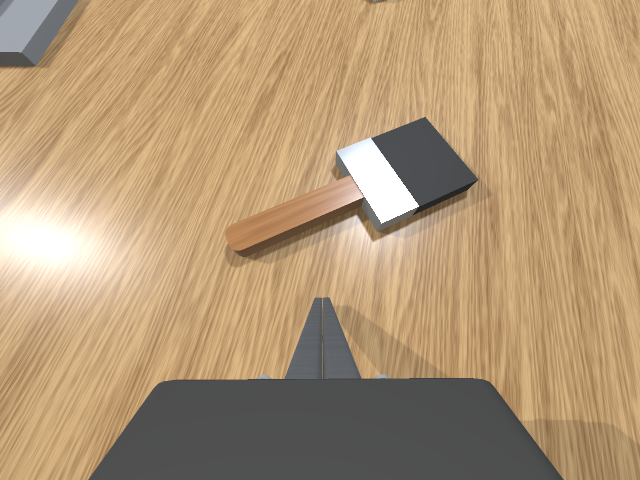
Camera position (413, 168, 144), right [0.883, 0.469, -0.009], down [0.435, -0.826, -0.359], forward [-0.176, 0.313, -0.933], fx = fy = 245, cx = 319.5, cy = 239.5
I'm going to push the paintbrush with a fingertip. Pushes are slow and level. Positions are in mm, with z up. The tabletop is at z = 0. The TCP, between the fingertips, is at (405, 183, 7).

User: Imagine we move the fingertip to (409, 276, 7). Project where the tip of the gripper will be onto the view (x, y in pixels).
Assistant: (393, 176)

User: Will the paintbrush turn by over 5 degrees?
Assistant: Yes

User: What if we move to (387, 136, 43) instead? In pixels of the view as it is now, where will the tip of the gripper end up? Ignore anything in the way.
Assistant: (218, 381)
